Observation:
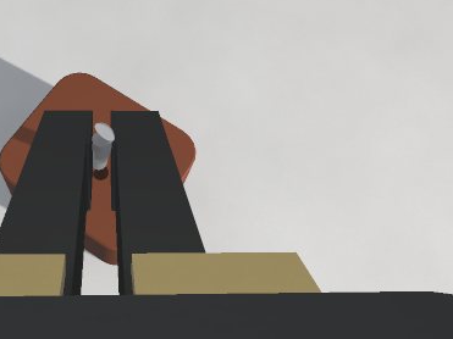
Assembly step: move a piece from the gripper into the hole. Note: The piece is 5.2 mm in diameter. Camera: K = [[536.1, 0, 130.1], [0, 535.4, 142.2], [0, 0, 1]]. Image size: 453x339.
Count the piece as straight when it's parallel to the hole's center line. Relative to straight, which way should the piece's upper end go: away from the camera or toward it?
Its upper end should go away from the camera.
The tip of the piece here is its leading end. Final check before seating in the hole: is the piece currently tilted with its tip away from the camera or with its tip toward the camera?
It is tilted with its tip 15° away from the camera.
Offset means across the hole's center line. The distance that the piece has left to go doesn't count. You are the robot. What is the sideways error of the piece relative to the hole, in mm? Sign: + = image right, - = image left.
-0.7 mm
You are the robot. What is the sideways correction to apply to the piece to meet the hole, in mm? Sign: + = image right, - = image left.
+0.7 mm
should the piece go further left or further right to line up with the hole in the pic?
further right
